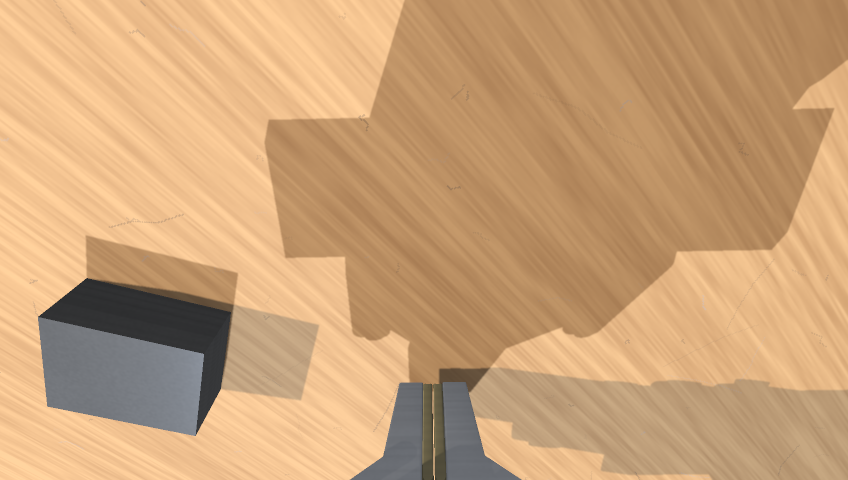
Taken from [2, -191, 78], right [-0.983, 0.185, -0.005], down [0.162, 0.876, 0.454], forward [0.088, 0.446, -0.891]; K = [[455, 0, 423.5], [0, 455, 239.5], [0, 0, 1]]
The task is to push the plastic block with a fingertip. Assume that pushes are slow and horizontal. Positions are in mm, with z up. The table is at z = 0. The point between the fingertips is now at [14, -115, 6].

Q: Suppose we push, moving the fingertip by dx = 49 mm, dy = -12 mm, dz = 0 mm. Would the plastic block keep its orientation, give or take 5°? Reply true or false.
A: false

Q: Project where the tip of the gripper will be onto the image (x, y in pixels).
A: [198, 395]

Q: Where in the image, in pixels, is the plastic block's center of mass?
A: [141, 357]

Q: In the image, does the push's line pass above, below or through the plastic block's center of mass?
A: Below it
